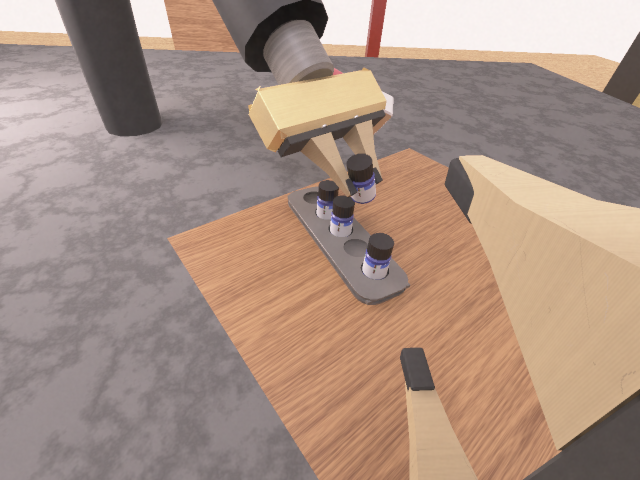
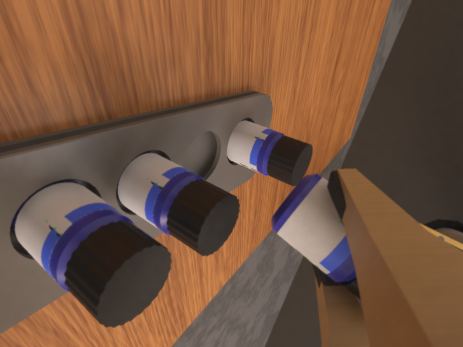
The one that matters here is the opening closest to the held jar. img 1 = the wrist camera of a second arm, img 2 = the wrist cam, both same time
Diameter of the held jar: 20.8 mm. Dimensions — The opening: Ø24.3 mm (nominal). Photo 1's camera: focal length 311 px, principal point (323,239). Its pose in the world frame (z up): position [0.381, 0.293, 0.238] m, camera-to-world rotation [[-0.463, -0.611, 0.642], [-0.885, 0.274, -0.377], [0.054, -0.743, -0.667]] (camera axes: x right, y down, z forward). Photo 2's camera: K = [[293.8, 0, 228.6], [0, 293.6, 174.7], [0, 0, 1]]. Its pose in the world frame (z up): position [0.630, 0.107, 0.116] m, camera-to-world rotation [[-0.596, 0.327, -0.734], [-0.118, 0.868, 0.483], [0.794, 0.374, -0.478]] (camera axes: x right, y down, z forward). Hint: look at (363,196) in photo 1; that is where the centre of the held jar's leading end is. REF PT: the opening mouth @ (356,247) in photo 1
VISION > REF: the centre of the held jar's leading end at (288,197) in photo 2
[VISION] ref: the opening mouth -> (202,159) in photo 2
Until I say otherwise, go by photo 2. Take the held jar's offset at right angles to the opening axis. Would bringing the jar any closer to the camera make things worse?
Yes
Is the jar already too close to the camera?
Yes
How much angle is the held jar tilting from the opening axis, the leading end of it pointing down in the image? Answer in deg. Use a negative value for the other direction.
-13
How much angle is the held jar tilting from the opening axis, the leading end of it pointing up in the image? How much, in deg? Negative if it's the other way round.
13
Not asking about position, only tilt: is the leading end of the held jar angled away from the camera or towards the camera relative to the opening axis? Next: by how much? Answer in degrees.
13° towards
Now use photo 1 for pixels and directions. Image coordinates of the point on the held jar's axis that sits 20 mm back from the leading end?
(361,179)
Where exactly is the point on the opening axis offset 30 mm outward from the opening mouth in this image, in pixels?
(361,221)
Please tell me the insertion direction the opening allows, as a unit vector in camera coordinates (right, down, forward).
[-0.05, 0.74, 0.67]
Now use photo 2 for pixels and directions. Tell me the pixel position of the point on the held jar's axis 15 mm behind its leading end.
(331,230)
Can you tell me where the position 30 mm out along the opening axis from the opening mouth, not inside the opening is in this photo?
(264,187)
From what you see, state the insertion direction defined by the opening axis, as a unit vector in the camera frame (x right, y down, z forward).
[-0.79, -0.37, 0.48]
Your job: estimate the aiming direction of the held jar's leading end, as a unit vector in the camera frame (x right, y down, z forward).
[-0.75, -0.61, 0.26]
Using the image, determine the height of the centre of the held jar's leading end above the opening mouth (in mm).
44.9
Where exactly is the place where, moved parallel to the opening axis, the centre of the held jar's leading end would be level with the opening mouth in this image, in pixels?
(179,147)
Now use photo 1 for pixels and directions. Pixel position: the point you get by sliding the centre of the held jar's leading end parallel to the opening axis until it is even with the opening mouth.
(357,235)
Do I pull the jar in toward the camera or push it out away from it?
Pull it in toward the camera, 16.5 mm.
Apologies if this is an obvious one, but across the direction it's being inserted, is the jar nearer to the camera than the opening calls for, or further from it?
further
